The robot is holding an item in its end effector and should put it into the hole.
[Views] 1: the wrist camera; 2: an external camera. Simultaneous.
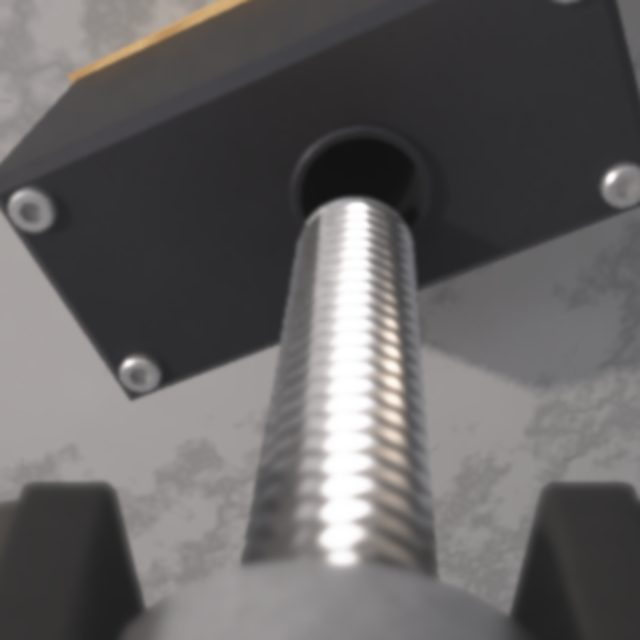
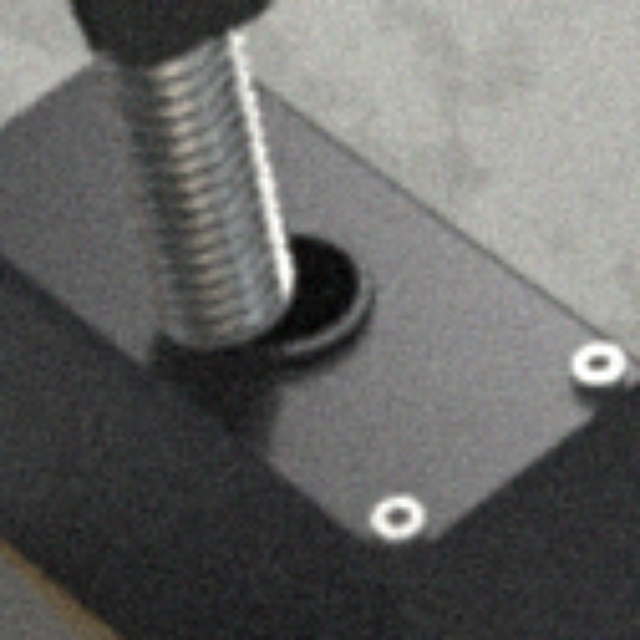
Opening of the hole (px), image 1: [361, 197]
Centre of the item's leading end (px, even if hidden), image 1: [355, 247]
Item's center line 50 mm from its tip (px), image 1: [342, 513]
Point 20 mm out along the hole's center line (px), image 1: [372, 264]
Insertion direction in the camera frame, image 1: [-0.03, -0.49, 0.87]
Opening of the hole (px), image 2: [286, 289]
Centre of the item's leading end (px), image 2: [222, 300]
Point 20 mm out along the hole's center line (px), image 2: [266, 157]
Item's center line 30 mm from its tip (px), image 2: [175, 88]
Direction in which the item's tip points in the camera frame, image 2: [0.19, 0.56, 0.81]
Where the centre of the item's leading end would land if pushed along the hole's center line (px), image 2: [223, 305]
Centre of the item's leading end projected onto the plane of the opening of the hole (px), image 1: [355, 245]
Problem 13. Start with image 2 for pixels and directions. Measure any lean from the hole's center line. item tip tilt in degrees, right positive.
2
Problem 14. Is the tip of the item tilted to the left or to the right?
The tip is tilted to the right.
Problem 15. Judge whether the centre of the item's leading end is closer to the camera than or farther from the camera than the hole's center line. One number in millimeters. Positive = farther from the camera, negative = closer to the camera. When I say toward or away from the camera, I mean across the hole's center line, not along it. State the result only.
-1
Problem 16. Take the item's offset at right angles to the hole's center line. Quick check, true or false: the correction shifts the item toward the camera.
False
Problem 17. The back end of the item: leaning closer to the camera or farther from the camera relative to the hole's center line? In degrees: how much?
Farther, 4 degrees
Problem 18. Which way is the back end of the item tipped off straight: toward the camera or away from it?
The back end is tipped away from the camera.
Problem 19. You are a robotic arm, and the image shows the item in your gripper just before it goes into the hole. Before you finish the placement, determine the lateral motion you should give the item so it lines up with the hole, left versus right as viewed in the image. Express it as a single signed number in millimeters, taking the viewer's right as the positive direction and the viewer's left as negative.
+7 mm
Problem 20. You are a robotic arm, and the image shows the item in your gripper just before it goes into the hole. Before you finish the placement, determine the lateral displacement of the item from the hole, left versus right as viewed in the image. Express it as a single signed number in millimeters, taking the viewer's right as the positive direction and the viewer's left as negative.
-7 mm
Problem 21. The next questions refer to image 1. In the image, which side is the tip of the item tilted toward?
Right
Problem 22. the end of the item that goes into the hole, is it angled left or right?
right
